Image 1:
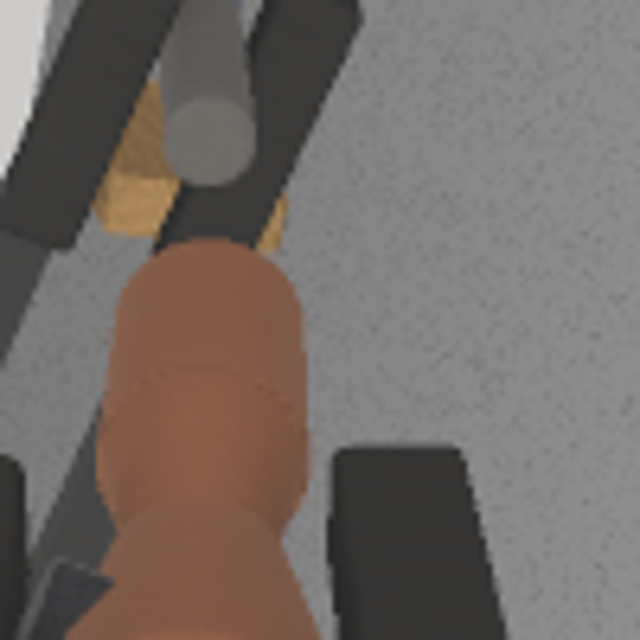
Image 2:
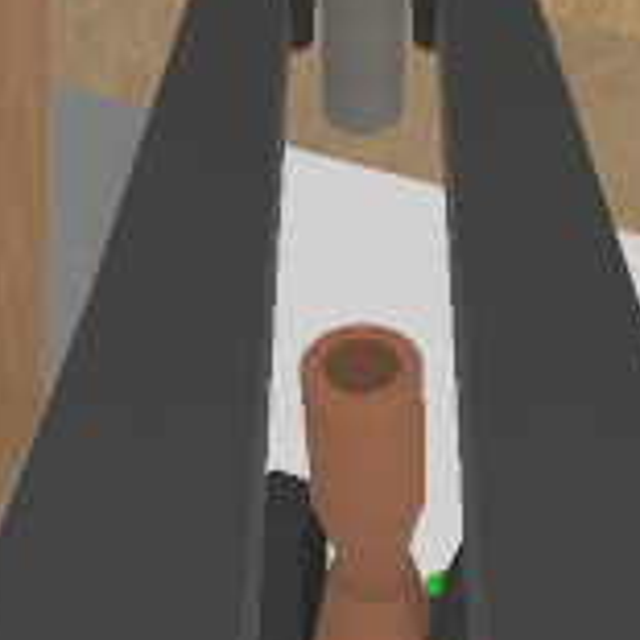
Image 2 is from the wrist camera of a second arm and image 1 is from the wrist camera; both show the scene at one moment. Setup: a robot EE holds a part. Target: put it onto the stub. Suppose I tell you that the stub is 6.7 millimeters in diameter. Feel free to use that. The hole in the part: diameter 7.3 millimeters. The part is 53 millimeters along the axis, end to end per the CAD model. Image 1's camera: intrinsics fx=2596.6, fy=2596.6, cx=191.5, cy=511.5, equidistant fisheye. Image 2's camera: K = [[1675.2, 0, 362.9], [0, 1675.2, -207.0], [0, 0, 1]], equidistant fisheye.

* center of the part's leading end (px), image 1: (209, 327)
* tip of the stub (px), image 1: (209, 145)
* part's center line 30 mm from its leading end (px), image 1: (199, 551)
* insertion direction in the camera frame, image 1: [-0.02, -0.45, 0.90]
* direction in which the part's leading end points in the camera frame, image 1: [0.02, -0.44, 0.90]
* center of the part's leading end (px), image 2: (361, 365)
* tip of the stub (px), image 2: (363, 114)
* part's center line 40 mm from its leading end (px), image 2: (375, 604)
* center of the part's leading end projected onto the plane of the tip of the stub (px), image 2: (360, 131)
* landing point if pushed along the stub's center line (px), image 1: (200, 173)
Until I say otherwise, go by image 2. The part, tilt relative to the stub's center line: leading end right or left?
left
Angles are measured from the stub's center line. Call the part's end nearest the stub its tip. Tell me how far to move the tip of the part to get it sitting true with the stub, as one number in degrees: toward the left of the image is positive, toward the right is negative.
-2.2°
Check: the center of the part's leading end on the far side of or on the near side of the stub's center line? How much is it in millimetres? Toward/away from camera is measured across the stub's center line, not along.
near side, 2 mm
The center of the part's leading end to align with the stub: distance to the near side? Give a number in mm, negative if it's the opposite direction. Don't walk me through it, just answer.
-2
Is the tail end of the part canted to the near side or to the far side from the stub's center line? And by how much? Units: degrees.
near side, 0.7 degrees
